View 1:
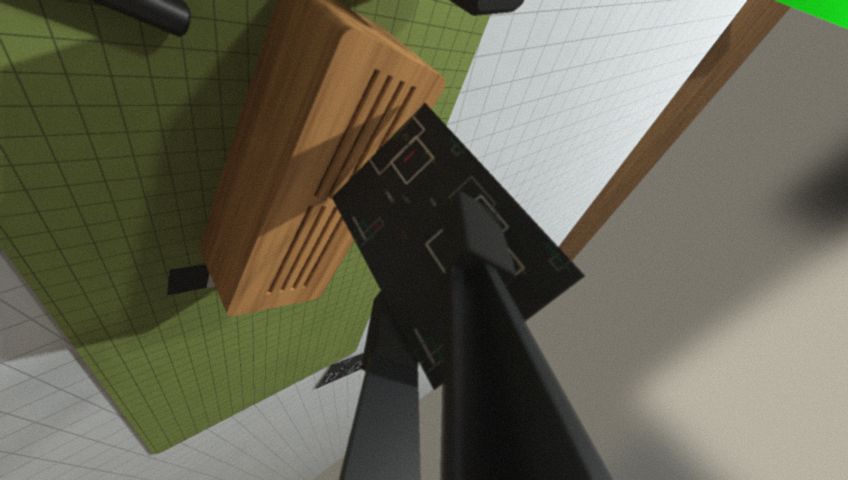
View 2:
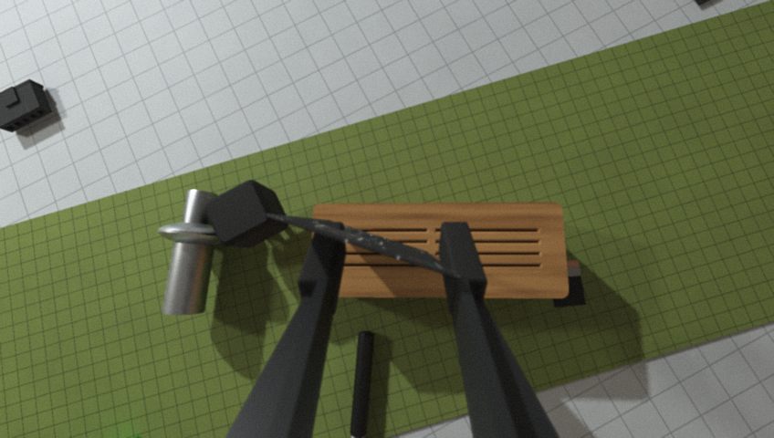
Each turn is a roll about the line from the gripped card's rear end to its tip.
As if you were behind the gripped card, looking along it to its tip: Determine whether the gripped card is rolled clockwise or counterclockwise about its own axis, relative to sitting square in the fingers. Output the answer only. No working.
Clockwise
